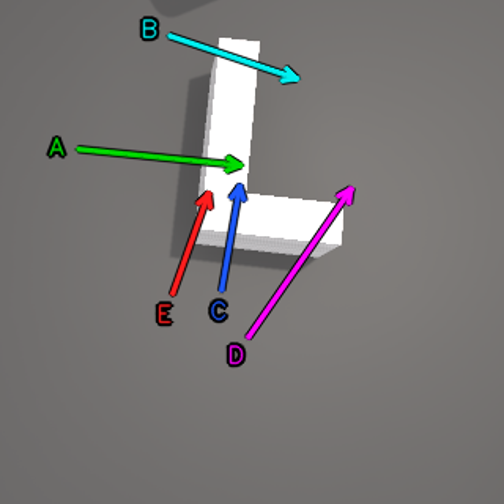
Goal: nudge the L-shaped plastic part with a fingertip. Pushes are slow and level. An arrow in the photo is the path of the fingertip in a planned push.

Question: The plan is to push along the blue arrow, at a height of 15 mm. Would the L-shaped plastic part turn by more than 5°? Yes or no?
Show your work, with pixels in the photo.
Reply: The push goes from (221, 290) to (239, 186).
In the photo, it goes mostly up.
The center of mass is at (244, 172).
The push's line passes through the center of mass.
Pushing up, through the center of mass, slides it with almost no turn.
Answer: No
